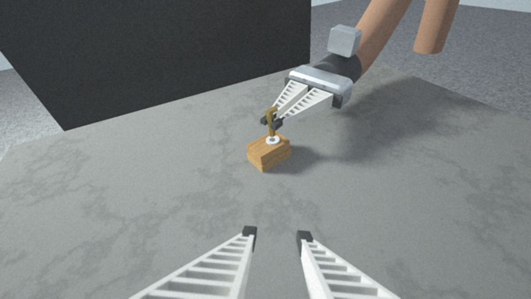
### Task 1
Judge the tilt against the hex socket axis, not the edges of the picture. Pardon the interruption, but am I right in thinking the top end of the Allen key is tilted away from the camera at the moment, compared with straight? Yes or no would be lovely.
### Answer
Yes

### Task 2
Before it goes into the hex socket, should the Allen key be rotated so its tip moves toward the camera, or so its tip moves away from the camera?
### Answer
It should be rotated so its tip moves away from the camera.
